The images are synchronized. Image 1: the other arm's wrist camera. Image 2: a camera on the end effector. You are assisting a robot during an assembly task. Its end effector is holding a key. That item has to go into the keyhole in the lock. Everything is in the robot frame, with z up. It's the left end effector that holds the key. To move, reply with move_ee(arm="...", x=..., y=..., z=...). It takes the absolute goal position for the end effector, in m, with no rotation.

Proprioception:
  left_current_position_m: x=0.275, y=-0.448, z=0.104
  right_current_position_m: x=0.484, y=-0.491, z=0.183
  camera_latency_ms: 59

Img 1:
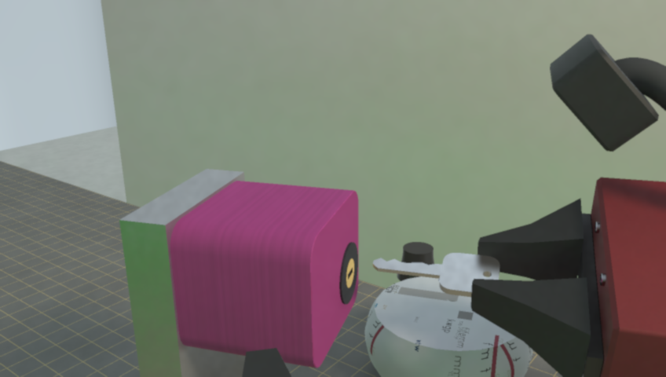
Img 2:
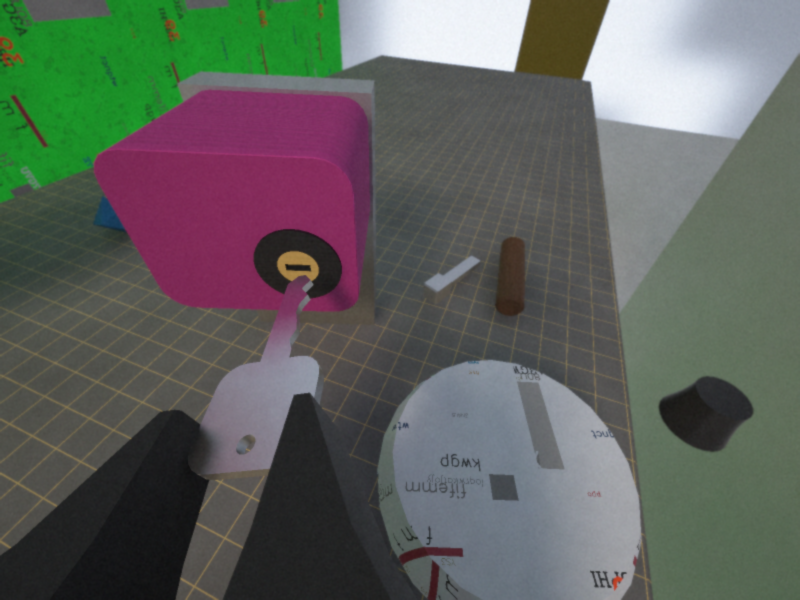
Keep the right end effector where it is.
move_ee(arm="right", x=0.484, y=-0.491, z=0.183)
